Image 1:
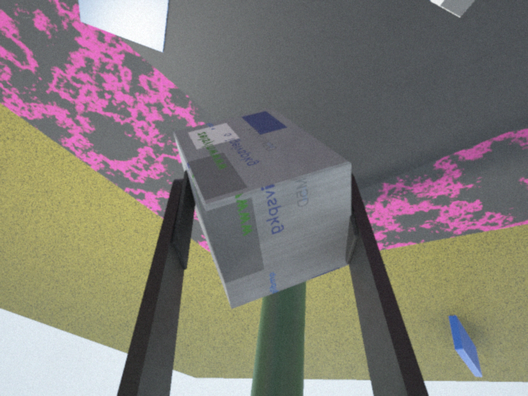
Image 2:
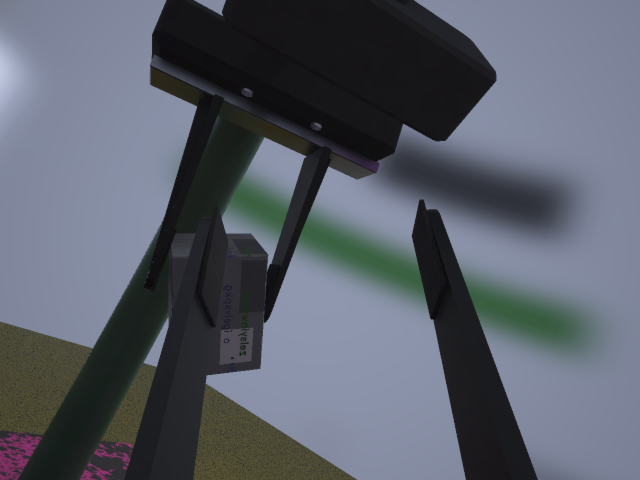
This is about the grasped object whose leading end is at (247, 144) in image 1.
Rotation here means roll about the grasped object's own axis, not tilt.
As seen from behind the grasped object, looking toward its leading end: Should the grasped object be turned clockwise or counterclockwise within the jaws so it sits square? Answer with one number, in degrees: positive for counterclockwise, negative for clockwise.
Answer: 19.3
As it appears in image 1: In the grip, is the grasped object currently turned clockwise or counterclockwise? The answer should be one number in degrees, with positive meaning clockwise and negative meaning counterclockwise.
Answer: -19.3
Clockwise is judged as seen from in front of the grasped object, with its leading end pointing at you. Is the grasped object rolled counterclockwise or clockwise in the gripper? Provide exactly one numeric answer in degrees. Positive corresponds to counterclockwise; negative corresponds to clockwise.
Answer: 19.3
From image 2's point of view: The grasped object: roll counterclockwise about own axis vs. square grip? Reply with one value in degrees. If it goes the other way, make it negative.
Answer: 19.3
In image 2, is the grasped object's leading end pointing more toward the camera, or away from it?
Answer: toward
